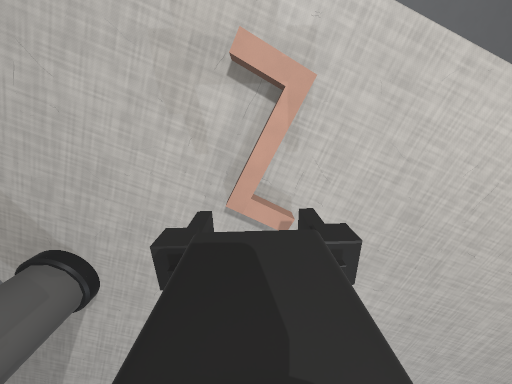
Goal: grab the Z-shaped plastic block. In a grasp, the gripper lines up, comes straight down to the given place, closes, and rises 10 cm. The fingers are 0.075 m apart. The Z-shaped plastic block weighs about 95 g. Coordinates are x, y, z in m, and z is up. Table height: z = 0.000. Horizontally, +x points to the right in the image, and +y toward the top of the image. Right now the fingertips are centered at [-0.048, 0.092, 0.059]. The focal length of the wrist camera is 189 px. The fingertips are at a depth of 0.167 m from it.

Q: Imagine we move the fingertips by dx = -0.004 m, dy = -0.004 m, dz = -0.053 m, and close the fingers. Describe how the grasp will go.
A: A finger hits the Z-shaped plastic block on the way in.

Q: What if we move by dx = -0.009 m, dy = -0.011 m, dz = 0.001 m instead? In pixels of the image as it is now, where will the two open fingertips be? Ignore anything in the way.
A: [204, 234] and [288, 232]

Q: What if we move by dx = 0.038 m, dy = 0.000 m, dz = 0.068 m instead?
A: [258, 282] and [396, 278]
